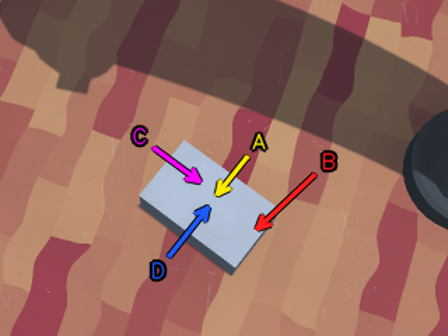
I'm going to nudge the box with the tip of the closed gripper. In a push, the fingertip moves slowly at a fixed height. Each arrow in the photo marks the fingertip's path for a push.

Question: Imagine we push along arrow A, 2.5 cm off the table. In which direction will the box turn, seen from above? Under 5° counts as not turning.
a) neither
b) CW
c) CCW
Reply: a
